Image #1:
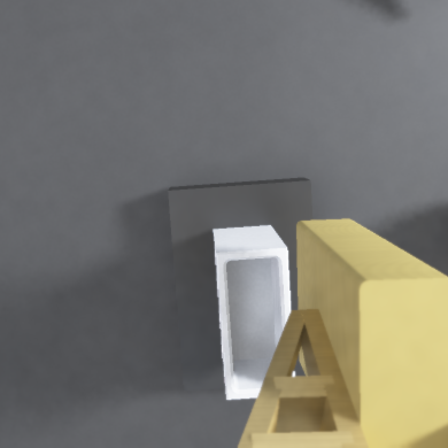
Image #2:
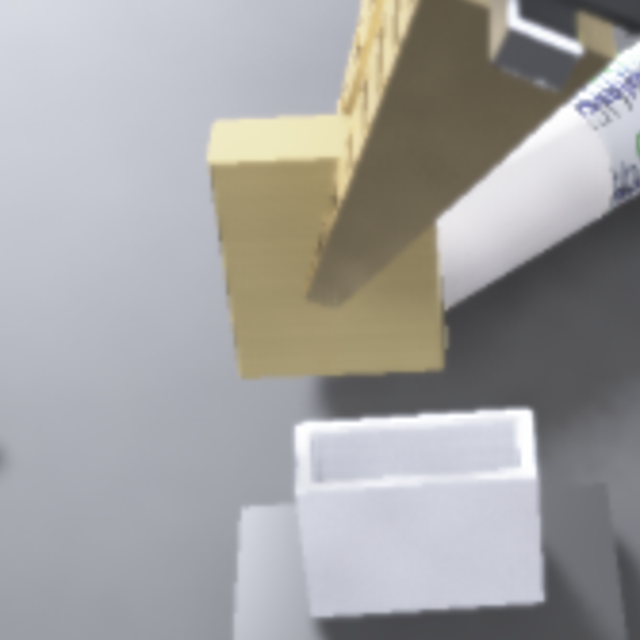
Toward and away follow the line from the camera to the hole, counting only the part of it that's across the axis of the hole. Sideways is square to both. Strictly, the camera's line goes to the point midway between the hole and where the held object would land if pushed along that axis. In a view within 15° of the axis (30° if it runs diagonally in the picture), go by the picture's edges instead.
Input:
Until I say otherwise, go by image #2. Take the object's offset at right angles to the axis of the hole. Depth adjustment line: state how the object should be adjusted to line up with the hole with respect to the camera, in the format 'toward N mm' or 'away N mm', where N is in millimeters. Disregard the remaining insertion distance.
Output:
toward 14.3 mm
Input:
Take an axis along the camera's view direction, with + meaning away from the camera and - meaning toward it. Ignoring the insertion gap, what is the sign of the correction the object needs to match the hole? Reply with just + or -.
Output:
-
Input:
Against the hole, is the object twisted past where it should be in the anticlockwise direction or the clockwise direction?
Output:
clockwise
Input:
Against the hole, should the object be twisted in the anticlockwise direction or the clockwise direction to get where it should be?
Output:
anticlockwise
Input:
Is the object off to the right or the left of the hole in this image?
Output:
The left
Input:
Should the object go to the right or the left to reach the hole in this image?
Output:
The right
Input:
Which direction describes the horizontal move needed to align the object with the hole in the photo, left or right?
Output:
Right
